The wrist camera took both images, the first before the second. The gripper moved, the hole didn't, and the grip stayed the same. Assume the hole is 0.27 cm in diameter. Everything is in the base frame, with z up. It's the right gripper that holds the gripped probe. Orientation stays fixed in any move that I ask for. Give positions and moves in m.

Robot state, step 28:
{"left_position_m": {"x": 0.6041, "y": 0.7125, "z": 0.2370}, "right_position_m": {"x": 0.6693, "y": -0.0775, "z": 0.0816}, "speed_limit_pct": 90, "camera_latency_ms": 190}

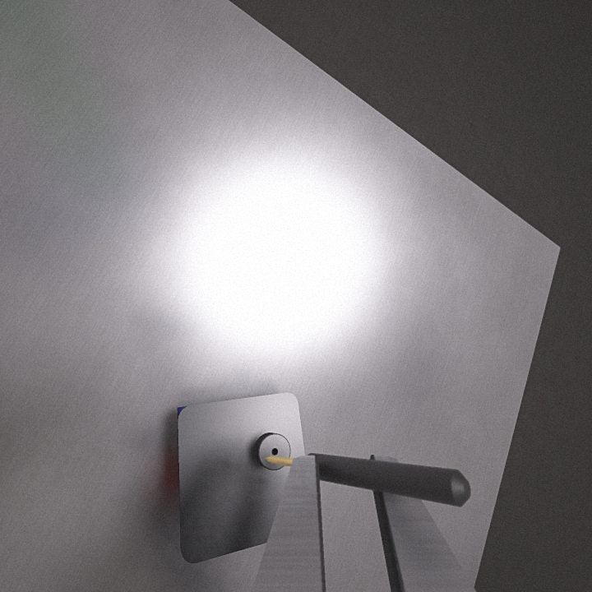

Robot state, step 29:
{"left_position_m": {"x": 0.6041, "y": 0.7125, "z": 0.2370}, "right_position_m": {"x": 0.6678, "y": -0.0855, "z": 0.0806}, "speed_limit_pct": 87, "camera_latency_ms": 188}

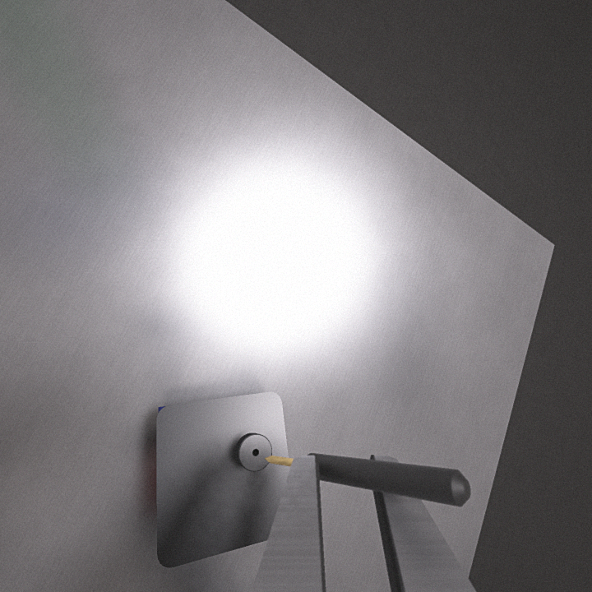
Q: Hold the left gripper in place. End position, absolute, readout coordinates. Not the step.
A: {"x": 0.6041, "y": 0.7125, "z": 0.2370}

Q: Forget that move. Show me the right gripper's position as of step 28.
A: {"x": 0.6693, "y": -0.0775, "z": 0.0816}
